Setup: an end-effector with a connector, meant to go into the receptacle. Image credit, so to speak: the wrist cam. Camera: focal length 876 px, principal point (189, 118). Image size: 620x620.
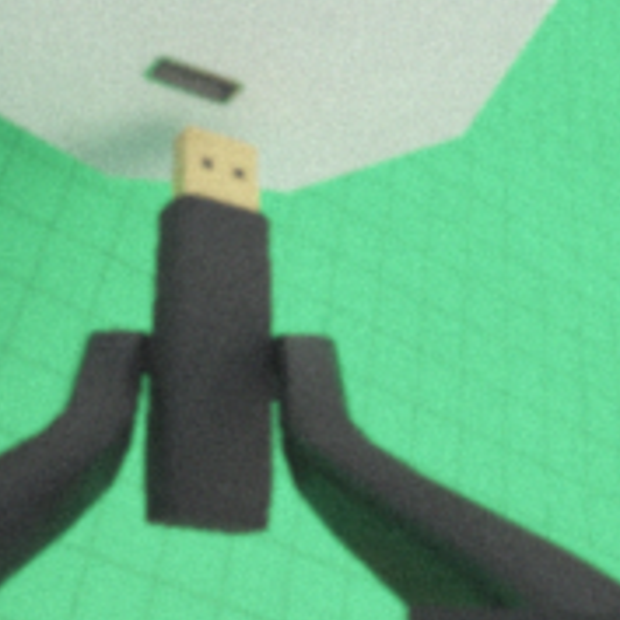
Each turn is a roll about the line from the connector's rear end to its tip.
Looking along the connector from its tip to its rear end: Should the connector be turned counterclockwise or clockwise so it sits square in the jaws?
clockwise
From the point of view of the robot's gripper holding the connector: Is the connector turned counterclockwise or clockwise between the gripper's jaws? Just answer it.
clockwise
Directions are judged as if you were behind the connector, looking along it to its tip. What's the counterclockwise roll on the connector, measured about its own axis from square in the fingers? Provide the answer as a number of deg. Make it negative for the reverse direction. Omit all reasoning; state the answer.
-31
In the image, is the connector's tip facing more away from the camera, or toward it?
away
